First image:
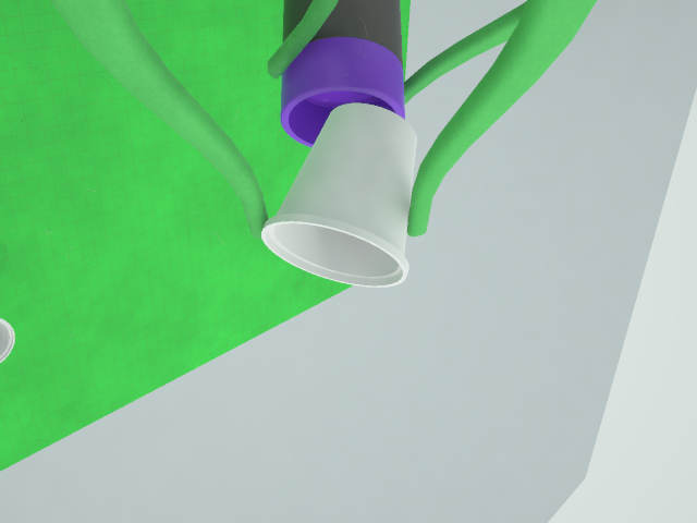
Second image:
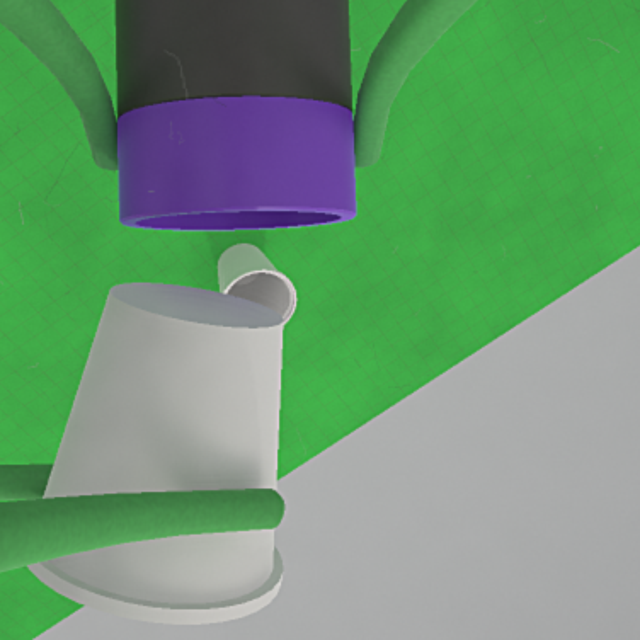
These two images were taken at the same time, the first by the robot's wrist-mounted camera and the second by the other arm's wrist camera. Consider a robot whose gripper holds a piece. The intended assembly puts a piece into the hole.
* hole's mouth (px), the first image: (342,122)
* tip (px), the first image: (372,131)
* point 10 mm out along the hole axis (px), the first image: (343,152)
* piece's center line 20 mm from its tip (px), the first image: (352,196)
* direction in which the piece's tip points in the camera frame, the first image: [0.27, -0.90, 0.33]
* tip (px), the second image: (197,304)
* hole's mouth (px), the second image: (238,221)
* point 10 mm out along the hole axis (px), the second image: (239,285)
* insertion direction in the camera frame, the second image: [-0.03, -1.00, 0.08]
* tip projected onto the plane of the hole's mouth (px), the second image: (194,211)
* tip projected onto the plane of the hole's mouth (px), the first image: (371,89)
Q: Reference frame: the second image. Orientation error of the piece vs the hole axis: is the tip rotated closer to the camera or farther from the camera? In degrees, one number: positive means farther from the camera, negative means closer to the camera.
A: -12
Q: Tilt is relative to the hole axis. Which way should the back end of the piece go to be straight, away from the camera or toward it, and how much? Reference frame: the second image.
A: Toward the camera, 12 degrees.
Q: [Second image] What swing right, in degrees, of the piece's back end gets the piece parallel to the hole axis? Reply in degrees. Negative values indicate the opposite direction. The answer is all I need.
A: +12
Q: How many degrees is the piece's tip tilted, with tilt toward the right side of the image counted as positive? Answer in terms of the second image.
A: 12°
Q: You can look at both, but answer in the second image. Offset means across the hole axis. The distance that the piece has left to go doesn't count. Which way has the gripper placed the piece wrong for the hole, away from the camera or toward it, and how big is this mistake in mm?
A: Toward the camera, 17 mm.
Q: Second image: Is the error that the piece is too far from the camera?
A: No
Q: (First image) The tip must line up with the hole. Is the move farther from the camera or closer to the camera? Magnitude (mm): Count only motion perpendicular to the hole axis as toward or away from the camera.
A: 16 mm farther
